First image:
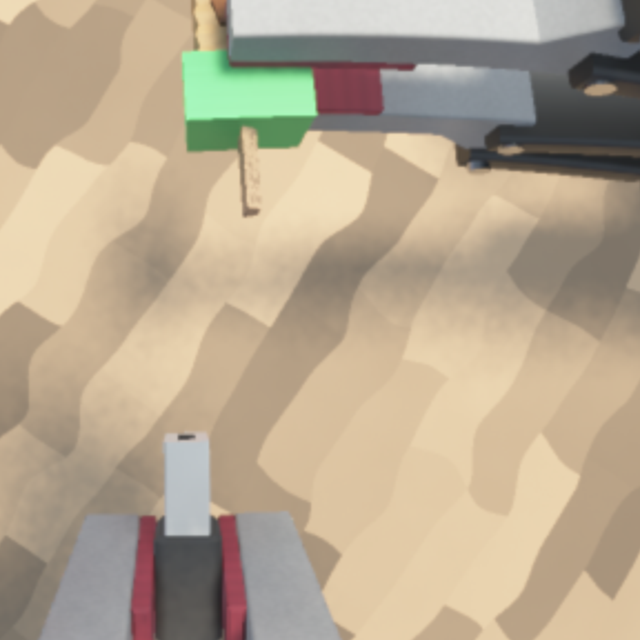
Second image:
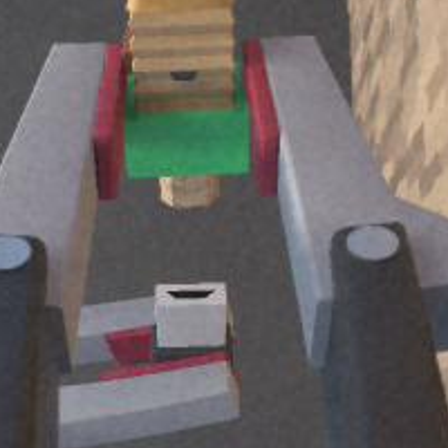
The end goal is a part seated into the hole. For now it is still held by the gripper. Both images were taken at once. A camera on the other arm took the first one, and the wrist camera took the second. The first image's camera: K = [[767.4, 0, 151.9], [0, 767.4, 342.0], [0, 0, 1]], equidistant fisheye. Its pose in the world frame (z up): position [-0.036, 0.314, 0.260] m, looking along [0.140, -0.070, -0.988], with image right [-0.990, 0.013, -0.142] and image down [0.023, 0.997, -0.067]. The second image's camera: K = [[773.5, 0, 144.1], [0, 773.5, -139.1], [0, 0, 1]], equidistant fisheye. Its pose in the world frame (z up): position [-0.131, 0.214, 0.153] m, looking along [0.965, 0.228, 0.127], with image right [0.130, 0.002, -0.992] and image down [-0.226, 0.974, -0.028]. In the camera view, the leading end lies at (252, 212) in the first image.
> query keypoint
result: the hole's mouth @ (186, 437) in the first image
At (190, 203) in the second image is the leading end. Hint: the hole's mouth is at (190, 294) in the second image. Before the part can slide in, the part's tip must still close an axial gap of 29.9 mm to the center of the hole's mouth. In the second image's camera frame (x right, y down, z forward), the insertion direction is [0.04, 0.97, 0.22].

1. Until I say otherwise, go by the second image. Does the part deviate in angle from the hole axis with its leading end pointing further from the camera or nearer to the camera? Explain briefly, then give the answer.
Leading end at (190, 203)
30 mm back along its center line: (181, 27)
If it were straight, that would be at (186, 29)
The difference has a component of 2.7 px further from the camera
At about 3.11 px/mm, that's 2.7 / 3.11 = 0.9 mm
Its rear end leans asin(0.9 / 30) = 2° that way, so its leading end points nearer to the camera
Final answer: nearer
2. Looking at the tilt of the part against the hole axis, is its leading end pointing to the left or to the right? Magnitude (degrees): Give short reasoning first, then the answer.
Leading end at (190, 203)
30 mm back along its center line: (181, 27)
If it were straight, that would be at (186, 29)
The difference has a component of 4.4 px to the left
At about 7.32 px/mm, that's 4.4 / 7.32 = 0.6 mm
Its rear end leans asin(0.6 / 30) = 1° that way, so its leading end points to the right
Final answer: right, 1°
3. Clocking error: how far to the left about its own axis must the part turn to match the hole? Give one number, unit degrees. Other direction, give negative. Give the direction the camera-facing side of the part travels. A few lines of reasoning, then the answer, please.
Across its leading end, its midline runs from (163, 204) to (217, 201)
Matched to the hole, that would run from (163, 204) to (217, 201)
So it's rolled about 0°
Final answer: 0
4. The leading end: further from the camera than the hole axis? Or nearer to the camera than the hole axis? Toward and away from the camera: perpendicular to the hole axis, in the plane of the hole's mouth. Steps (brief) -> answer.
The second image: leading end at (190, 203), hole at (190, 294)
The first image: leading end at (252, 212), hole at (186, 437)
Let g be the gap along the axis, d the offset away from the second image's camera, and s the offset to the right in the second image
s ≈ 0.2 mm
In the second image it looks 14.4 mm out along the axis: 0.71 g + 0.71 d = 14.4
In the first image it looks 9.6 mm across the axis (right is positive): -1.0 d + 0.01 s = 9.6
Solving: g = 29.9 mm, d = -9.6 mm
Final answer: nearer
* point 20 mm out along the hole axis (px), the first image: (183, 286)
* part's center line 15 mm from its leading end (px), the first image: (244, 106)
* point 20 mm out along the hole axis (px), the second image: (189, 213)
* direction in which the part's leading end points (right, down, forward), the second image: [0.06, 0.98, 0.19]
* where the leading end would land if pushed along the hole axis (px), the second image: (192, 331)
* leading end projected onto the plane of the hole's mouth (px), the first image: (258, 435)
